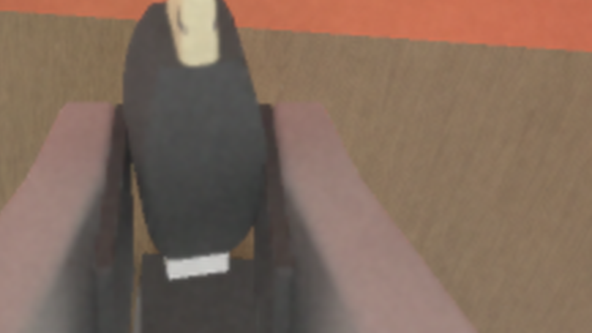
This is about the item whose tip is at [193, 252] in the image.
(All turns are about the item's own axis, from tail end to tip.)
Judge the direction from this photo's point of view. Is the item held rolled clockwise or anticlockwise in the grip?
Anticlockwise
